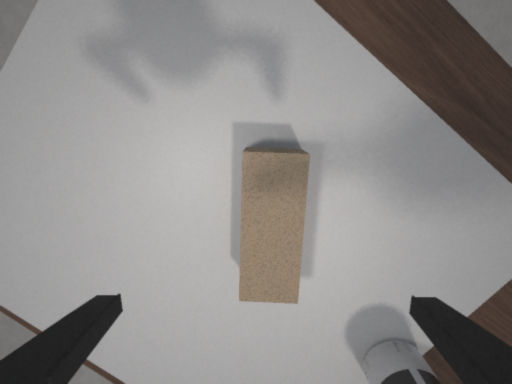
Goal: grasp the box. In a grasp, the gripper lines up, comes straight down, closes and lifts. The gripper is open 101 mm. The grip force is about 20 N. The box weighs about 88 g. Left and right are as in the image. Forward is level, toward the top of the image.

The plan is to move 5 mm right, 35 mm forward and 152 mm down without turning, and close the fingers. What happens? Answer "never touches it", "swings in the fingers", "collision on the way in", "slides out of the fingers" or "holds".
holds
